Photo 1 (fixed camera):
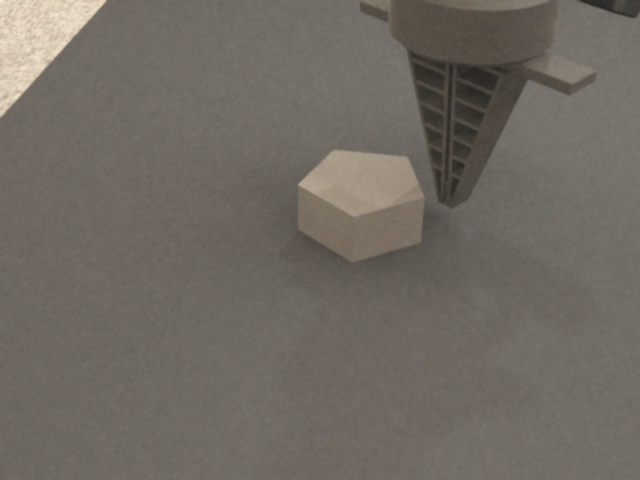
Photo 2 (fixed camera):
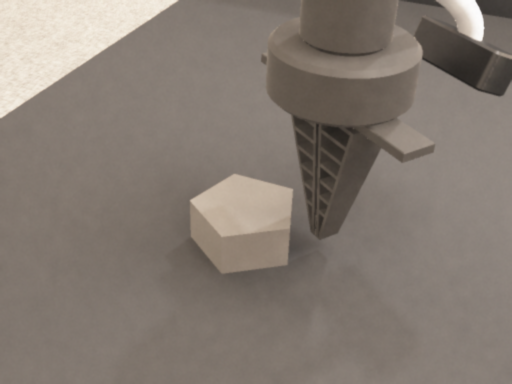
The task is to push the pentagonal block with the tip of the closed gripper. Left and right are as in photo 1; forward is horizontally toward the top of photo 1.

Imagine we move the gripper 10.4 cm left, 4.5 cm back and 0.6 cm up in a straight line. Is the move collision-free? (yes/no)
no
